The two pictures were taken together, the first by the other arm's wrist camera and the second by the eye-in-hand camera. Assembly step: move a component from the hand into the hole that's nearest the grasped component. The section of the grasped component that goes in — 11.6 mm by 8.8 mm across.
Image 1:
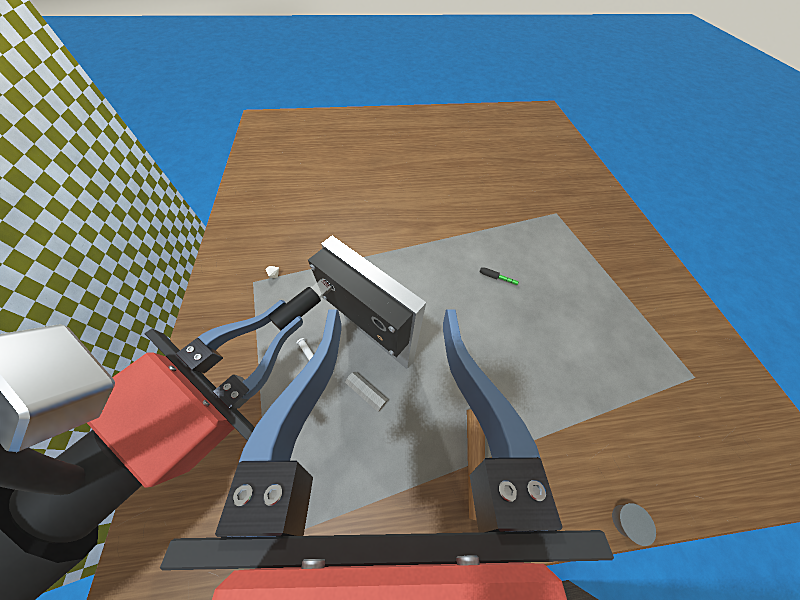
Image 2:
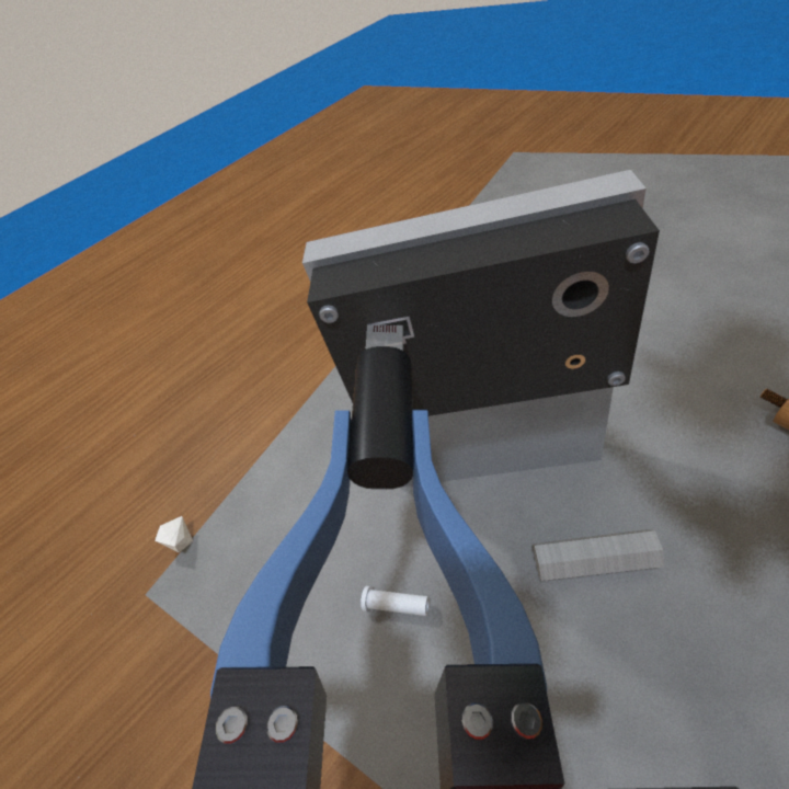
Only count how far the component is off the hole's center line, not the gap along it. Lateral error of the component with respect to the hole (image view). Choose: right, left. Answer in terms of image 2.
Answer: Left

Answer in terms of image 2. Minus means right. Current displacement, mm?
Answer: 2.1 mm

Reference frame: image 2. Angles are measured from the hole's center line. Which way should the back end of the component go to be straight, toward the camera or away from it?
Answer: Away from the camera, by 2°.

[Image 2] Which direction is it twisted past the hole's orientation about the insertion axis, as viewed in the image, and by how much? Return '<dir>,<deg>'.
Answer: clockwise,14
